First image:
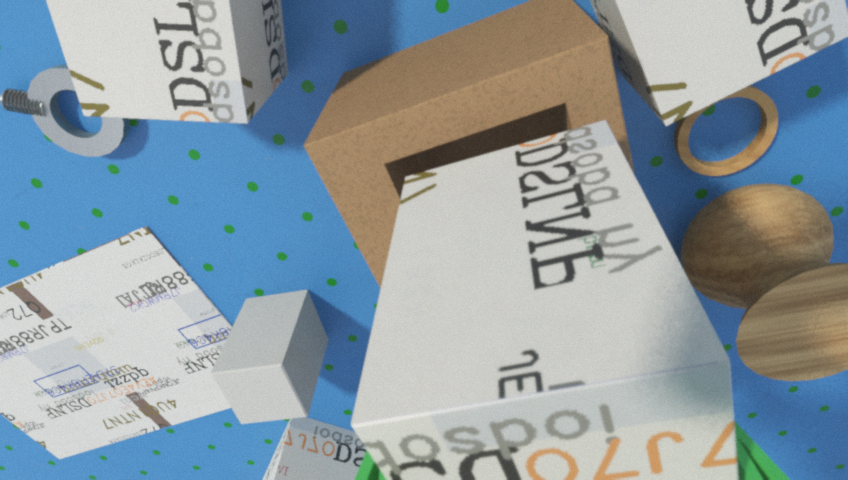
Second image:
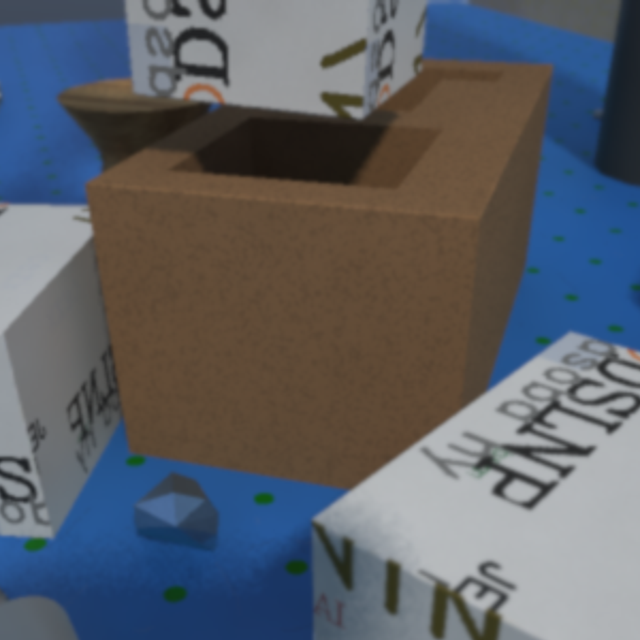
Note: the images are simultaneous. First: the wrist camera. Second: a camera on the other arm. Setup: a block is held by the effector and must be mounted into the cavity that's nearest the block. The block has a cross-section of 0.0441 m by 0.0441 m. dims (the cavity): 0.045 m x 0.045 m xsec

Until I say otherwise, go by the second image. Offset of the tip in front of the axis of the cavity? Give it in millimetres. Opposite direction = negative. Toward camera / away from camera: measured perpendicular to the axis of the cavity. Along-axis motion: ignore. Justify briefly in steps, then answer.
The second image: tip at [286, 83], cavity at [314, 148]
The first image: tip at [525, 230], cavity at [498, 211]
Let g be the gap along the axis, d the offset away from the second image's camera, and s the offset to the right in the second image
s ≈ -5.3 mm
In the second image it looks 12.0 mm out along the axis: 0.97 g + 0.24 d = 12.0
In the first image it looks 5.4 mm out along the axis: 0.52 g + 0.76 d + 0.4 s = 5.4
Solving: g = 11.9 mm, d = 1.7 mm
Final answer: -1.7
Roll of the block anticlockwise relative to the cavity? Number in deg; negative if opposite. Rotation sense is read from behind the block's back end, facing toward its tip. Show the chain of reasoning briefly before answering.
Across its tip, its midline runs from [185, 72] to [394, 94]
Matched to the cavity, that would run from [184, 72] to [395, 93]
So it's rolled about 1° clockwise
Final answer: -1
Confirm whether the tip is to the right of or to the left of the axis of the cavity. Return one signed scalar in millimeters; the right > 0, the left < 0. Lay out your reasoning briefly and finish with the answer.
Tip at [286, 83], cavity at [314, 148]
Gap along the axis ≈ 12.0 mm
Pushed straight in, it lands at [288, 146]
Its miss has a component of 25.7 px to the left
Scale that way ≈ 4.86 px/mm
Offset = 25.7 / 4.86 = 5.3 mm
Final answer: -5.3
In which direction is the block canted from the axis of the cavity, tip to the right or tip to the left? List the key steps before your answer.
Tip at [286, 83]
10 mm back along its center line: [287, 25]
If it were straight, that would be at [285, 25]
The difference has a component of 1.9 px to the right
At about 5.23 px/mm, that's 1.9 / 5.23 = 0.4 mm
Its back end leans asin(0.4 / 10) = 2° that way, so its tip points to the left
Final answer: Left
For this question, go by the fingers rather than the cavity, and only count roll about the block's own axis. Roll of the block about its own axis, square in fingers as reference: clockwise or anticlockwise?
Anticlockwise
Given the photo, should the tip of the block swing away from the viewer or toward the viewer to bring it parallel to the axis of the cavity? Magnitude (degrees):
1 degree toward
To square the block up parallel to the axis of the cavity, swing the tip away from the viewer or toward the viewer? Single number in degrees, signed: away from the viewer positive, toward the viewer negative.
-1
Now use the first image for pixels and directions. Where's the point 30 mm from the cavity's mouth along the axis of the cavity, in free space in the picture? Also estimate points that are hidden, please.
[509, 284]
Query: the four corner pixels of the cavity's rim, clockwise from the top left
[383, 163], [565, 102], [603, 255], [446, 298]
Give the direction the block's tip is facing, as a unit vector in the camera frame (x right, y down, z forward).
[0.07, -0.56, 0.82]
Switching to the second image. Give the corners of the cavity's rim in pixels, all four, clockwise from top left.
[167, 170], [250, 117], [443, 129], [396, 189]
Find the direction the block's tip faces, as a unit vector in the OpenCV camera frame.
[-0.03, 0.79, 0.61]
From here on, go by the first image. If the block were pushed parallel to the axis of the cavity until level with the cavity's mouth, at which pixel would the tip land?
[520, 205]
